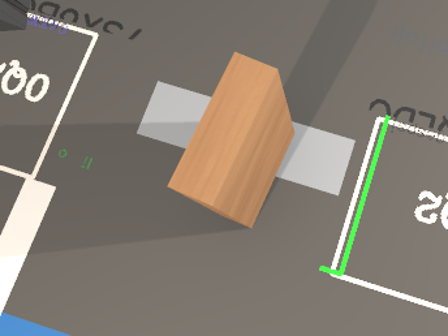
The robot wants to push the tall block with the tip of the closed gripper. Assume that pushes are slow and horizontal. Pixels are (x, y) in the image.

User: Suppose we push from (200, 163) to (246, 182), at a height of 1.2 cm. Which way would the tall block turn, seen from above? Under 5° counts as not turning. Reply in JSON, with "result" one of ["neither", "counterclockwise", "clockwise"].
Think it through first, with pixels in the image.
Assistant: In the image, it goes mostly right.
The center of mass is at (244, 154). Projected to the push's height, it's at (255, 168).
The push's line passes below the center of mass.
Pushing right, below the center of mass, turns it counterclockwise.
Answer: {"result": "counterclockwise"}
